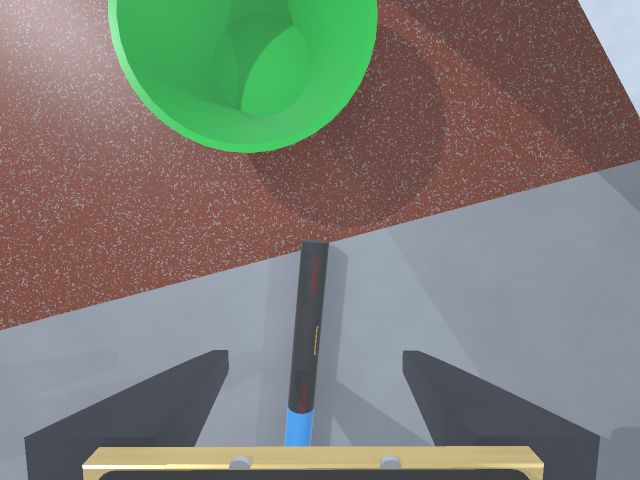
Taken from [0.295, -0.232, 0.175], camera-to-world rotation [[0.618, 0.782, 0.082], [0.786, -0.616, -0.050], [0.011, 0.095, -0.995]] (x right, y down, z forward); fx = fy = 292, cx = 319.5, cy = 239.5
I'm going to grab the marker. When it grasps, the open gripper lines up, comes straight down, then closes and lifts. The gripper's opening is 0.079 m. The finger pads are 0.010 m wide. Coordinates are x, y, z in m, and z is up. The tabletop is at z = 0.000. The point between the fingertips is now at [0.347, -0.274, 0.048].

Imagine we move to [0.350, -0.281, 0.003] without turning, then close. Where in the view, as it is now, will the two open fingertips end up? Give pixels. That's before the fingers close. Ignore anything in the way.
[245, 332] and [375, 333]

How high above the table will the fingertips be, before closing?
0.003 m

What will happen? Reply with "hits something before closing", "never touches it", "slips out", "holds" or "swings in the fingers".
holds

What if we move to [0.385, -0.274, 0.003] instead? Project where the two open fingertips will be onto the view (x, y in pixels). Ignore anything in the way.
[289, 368] and [417, 368]
